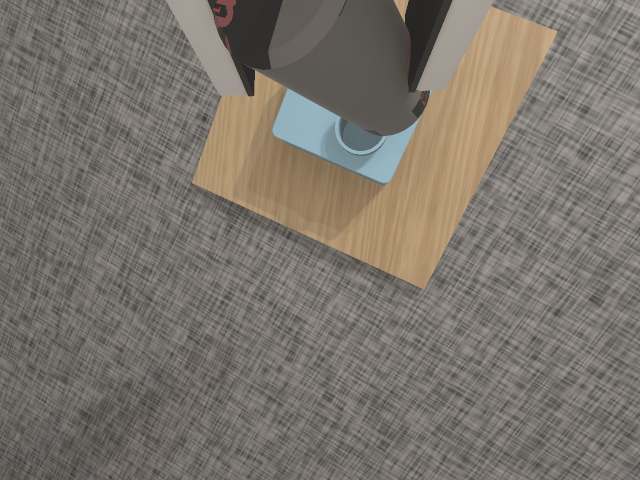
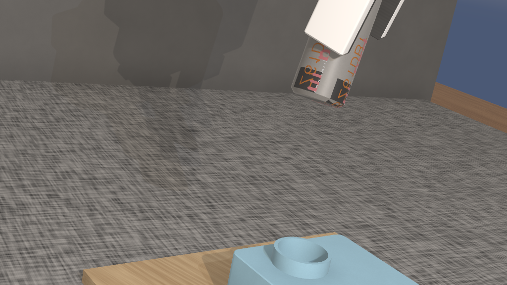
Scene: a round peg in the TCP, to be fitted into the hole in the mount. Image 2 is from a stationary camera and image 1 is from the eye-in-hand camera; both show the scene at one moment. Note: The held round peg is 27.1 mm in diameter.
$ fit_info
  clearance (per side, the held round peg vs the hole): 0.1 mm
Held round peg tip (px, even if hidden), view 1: (389, 95)
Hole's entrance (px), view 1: (361, 127)
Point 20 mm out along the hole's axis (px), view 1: (360, 119)
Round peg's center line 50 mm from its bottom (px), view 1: (324, 28)
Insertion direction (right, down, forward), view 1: [0.16, -0.14, 0.98]
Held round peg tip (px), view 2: (315, 100)
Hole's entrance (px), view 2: (302, 250)
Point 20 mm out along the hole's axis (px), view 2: (310, 215)
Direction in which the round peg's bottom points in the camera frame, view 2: [-0.34, 0.94, 0.02]
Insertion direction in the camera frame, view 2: [-0.18, 0.94, 0.29]
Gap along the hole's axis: 83 mm
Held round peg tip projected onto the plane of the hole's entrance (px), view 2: (282, 253)
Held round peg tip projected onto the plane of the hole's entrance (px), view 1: (382, 136)
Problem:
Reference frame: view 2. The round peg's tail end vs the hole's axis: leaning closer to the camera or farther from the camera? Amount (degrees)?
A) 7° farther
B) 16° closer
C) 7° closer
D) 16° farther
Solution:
D
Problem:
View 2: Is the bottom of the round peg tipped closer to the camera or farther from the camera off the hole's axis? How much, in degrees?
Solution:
Closer, 16°
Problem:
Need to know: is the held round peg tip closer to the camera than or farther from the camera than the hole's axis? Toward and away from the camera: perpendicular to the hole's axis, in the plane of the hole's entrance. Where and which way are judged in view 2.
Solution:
Closer
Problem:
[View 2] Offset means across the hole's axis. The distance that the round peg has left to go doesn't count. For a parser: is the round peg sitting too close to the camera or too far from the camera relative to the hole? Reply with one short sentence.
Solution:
It is too close to the camera.
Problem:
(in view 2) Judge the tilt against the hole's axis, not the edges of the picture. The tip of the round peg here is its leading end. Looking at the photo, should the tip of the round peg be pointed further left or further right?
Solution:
It should be pointed further right.
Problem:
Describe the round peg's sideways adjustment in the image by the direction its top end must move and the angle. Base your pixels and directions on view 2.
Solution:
Left, 7°
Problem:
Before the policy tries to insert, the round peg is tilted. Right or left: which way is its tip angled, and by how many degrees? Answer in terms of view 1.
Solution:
Right, 18 degrees
